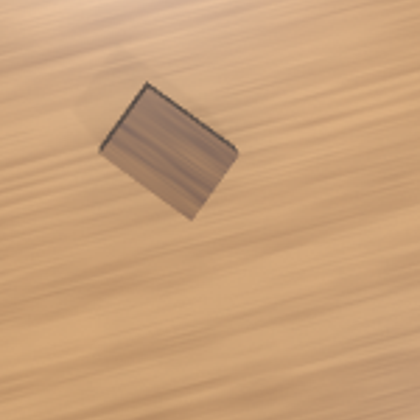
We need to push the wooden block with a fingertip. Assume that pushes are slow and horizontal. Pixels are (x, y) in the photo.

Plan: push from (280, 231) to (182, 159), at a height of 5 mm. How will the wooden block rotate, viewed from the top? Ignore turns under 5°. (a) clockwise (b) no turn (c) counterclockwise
b
